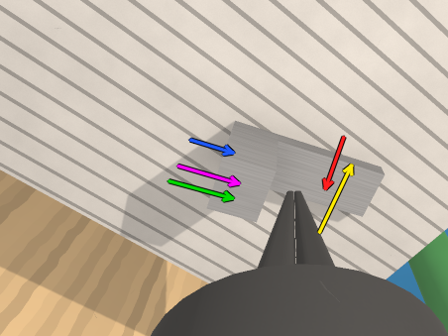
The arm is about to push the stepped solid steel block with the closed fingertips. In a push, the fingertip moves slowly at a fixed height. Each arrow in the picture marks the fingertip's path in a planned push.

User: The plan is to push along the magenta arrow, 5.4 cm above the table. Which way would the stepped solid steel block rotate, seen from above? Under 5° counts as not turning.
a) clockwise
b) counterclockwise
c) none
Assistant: c
